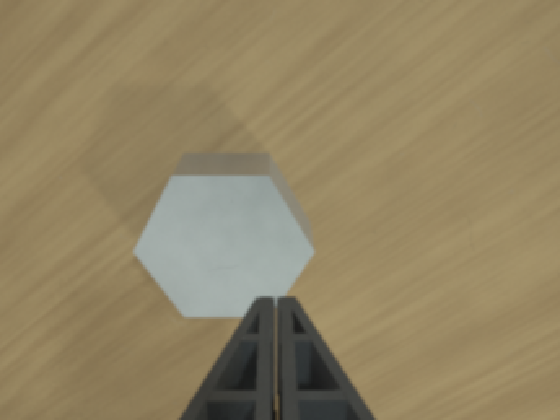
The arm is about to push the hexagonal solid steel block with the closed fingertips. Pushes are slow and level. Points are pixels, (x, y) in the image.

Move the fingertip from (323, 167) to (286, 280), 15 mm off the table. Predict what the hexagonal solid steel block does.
It slides, and turns clockwise by about 35° (seen from above).
